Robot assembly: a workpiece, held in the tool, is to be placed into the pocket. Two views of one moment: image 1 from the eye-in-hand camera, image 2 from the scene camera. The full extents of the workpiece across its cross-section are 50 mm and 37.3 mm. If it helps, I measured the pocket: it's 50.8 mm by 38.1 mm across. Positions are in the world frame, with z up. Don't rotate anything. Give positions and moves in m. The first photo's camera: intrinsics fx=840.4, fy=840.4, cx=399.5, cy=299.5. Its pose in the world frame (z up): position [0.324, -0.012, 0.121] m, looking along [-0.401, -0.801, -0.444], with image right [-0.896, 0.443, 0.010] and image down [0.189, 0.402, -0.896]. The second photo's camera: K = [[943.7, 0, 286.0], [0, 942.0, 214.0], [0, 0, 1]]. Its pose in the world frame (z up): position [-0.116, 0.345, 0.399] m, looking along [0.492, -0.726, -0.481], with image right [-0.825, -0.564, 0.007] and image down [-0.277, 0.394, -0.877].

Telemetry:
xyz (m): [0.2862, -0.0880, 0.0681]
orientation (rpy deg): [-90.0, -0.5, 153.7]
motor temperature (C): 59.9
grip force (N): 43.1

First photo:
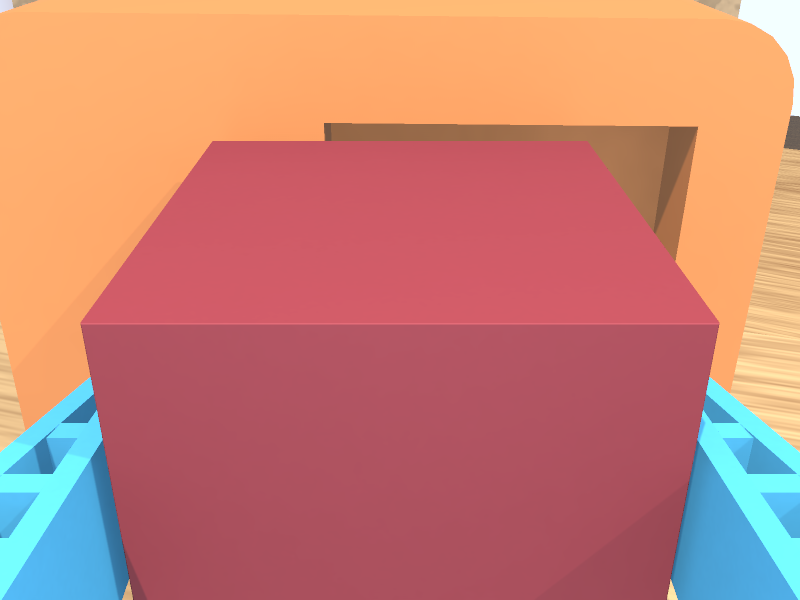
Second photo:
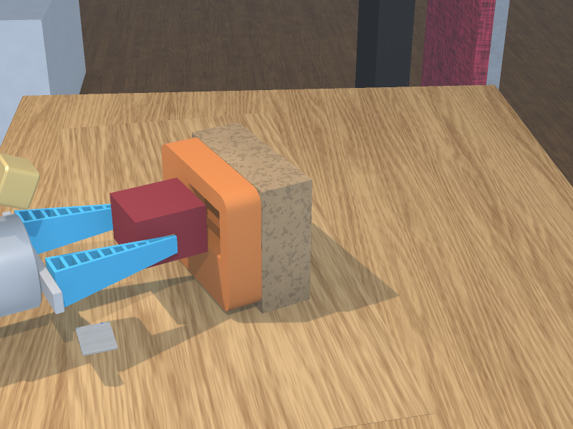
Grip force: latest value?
43.1 N
